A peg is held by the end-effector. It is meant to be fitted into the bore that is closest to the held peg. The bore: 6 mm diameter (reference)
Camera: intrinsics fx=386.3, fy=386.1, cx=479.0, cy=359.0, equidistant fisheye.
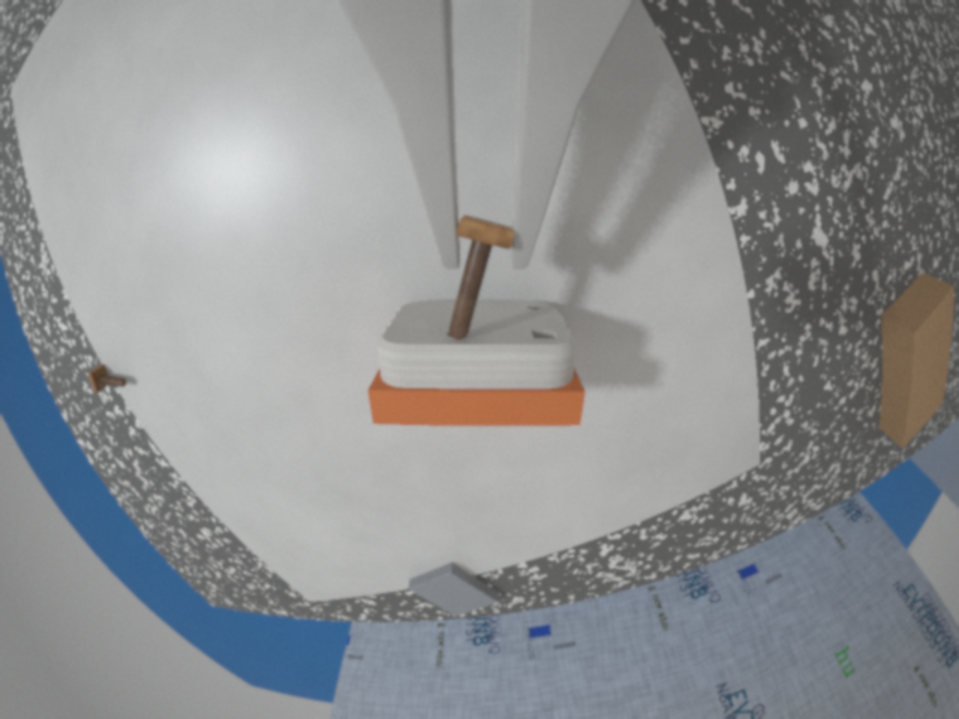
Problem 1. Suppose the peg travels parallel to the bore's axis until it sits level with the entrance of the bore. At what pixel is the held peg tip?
(456, 339)
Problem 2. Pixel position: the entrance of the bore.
(457, 333)
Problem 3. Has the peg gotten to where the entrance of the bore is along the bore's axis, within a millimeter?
Yes
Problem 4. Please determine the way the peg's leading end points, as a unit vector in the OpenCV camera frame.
[-0.26, 0.88, 0.40]
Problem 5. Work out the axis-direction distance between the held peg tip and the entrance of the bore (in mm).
0.3 mm
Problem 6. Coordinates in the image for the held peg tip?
(456, 338)
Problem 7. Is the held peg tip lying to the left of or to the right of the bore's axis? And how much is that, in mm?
Left, 0.3 mm
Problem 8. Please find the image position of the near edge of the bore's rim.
(457, 337)
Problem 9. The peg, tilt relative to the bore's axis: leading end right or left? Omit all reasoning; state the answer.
Left
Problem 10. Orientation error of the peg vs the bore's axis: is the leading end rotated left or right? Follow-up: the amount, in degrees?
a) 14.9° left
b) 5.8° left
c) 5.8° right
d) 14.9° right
a
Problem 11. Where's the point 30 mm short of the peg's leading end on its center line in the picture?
(485, 231)
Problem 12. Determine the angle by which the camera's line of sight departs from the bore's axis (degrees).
69.1°
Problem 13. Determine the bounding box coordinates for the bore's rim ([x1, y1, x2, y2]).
[446, 330, 468, 337]
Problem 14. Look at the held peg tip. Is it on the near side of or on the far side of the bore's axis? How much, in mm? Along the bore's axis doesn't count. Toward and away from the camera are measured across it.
Near side, 4.4 mm
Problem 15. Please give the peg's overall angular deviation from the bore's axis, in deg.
14.9°
